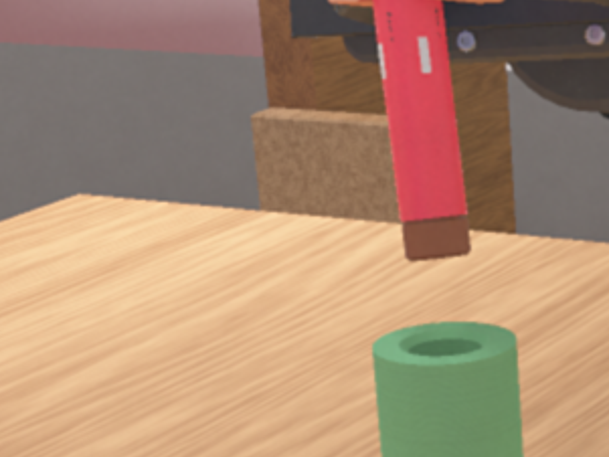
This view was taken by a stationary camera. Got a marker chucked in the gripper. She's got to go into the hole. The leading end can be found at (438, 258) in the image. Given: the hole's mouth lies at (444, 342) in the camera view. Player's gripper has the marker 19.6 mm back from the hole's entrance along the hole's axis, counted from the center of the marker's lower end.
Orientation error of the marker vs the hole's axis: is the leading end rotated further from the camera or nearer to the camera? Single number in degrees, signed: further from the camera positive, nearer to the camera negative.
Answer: -14
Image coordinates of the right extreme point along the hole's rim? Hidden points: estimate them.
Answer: (482, 340)
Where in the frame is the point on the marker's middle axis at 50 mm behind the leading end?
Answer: (410, 24)
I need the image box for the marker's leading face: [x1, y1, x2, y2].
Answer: [410, 255, 467, 261]
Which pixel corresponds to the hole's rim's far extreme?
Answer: (443, 331)
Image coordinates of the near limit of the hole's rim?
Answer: (445, 353)
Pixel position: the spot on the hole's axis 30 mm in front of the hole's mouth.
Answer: (434, 209)
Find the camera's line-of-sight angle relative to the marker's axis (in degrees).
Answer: 89 degrees
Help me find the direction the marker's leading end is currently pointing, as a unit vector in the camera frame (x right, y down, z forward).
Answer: [0.11, 0.98, 0.15]
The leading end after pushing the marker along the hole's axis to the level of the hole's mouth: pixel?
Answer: (445, 345)
